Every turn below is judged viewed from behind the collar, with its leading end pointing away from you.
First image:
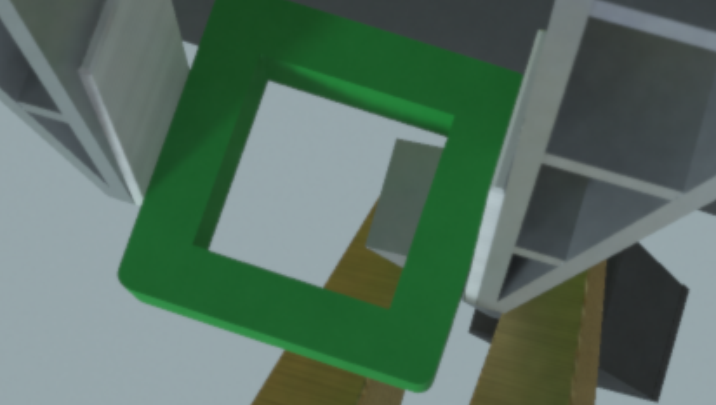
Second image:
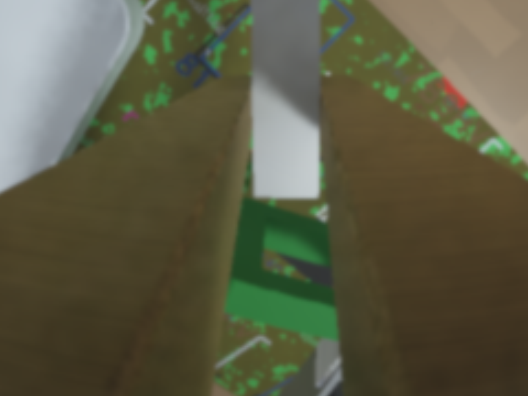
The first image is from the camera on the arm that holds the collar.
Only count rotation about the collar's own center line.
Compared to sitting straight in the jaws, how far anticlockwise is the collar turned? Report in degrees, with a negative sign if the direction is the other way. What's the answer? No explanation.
-2
